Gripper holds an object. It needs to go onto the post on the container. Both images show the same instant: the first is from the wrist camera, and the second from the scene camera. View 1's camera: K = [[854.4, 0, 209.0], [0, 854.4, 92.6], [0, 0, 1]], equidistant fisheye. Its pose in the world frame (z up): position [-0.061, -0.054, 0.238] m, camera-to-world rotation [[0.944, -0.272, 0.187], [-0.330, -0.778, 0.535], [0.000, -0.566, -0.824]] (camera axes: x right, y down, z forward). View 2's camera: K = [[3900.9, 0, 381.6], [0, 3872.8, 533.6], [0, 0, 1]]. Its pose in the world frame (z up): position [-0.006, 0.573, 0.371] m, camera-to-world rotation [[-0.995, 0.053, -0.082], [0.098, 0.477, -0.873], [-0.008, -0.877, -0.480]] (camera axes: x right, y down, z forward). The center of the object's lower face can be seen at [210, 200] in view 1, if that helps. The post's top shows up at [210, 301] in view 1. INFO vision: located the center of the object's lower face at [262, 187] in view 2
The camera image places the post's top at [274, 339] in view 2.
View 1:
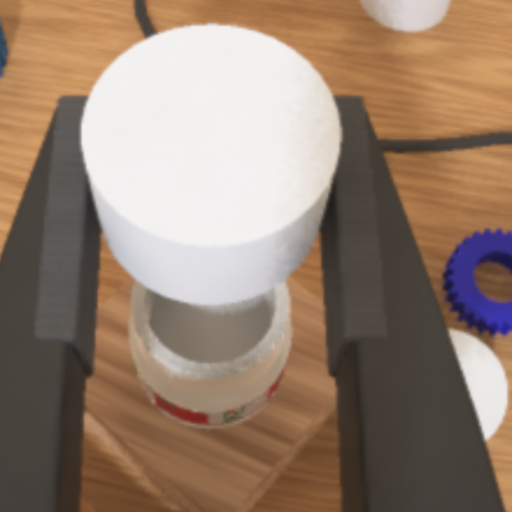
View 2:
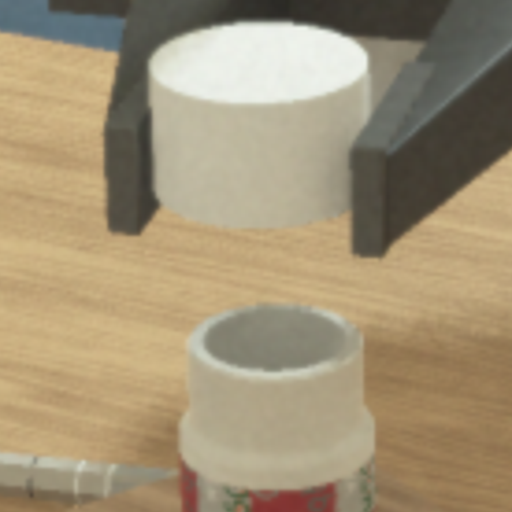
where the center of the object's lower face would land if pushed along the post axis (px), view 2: [266, 353]
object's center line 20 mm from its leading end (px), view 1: [211, 131]
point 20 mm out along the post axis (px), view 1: [210, 257]
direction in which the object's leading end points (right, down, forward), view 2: [0.01, 0.88, 0.47]
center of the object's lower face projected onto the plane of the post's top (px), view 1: [210, 274]
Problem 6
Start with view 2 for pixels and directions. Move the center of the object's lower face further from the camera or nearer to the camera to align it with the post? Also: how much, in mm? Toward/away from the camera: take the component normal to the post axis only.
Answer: further, 5.1 mm
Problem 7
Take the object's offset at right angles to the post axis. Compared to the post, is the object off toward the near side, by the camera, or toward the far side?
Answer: Toward the near side, 5.1 mm.
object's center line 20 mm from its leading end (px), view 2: [259, 70]
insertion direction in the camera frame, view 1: [0.00, 0.57, 0.82]
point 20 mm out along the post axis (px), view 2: [272, 228]
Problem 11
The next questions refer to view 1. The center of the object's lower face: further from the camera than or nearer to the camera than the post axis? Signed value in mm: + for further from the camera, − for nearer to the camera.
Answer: 5.3
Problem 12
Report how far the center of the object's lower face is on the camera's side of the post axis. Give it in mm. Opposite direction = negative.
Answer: -5.3
